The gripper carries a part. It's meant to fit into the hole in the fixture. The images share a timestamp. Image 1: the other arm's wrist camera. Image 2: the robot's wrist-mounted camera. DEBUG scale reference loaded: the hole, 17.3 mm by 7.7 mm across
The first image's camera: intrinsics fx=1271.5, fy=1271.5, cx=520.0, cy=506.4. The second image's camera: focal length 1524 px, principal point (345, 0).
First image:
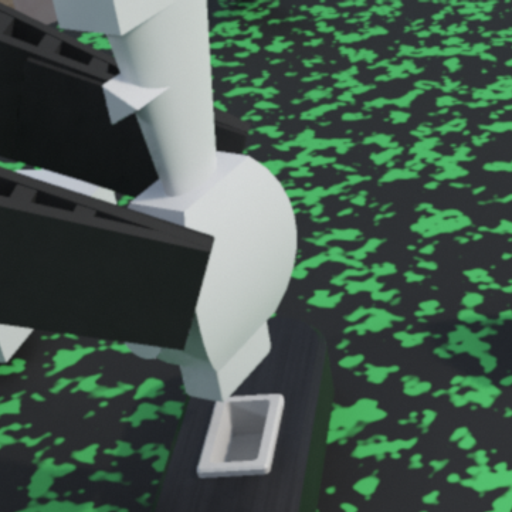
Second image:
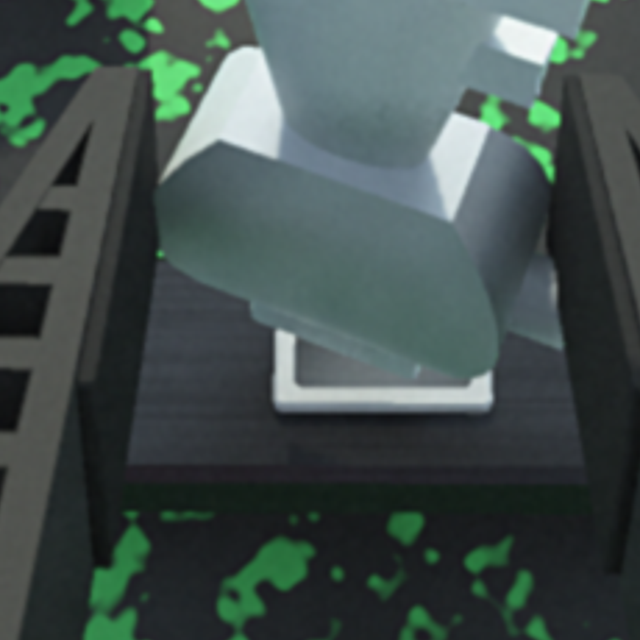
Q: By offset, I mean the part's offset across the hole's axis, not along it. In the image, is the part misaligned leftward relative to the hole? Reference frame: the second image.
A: Yes
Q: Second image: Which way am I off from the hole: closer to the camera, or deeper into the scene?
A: Closer to the camera.
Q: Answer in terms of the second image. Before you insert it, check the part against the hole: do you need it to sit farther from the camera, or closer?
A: Farther
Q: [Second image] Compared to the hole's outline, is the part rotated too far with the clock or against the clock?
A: with
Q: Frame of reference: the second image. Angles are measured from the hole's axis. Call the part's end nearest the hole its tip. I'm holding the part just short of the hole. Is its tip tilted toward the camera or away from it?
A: Toward the camera.
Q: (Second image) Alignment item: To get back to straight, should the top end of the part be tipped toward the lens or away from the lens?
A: The top end should be tipped 2° toward the lens.
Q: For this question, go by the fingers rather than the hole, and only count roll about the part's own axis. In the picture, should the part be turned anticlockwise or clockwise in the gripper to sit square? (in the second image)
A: anticlockwise
